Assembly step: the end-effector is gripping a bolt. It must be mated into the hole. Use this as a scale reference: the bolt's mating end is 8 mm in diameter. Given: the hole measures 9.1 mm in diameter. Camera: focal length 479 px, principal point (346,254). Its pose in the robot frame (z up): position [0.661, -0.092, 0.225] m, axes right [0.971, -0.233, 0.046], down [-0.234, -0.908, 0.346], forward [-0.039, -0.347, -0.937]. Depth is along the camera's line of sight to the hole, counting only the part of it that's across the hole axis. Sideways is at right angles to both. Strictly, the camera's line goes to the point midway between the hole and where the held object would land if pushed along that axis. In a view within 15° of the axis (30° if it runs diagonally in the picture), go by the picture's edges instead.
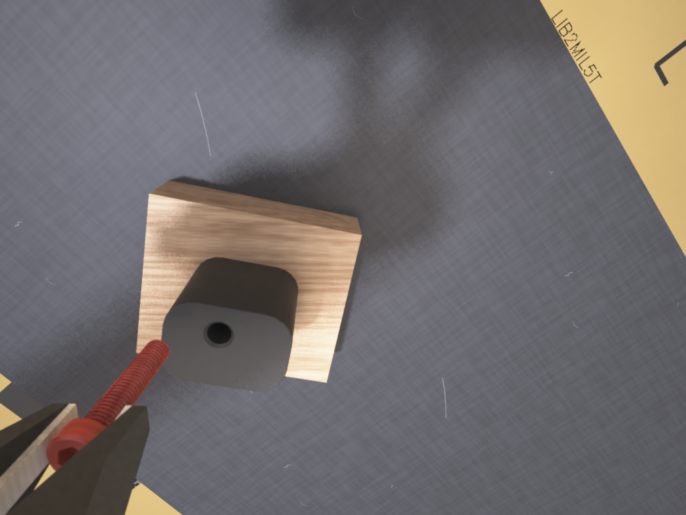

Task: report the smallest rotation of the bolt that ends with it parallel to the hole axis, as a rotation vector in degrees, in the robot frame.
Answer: [3, 3, 0]

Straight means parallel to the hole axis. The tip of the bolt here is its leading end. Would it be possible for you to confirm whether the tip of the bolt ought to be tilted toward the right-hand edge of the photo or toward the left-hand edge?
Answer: It ought to be tilted toward the left-hand edge.

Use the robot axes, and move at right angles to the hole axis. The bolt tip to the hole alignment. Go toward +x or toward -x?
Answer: +x

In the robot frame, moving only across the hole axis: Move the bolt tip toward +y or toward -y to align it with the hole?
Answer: -y

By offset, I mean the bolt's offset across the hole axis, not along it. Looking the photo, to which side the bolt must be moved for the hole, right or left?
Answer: Right

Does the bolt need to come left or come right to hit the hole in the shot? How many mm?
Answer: Right, 16 mm

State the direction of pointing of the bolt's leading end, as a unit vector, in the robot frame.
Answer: [0.05, -0.05, -1.00]

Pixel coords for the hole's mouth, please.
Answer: (218,335)

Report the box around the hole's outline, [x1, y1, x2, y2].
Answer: [206, 324, 231, 345]

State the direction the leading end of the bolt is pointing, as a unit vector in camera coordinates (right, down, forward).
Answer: [0.02, -0.31, 0.95]

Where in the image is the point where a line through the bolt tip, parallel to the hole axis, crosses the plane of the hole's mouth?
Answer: (177,317)
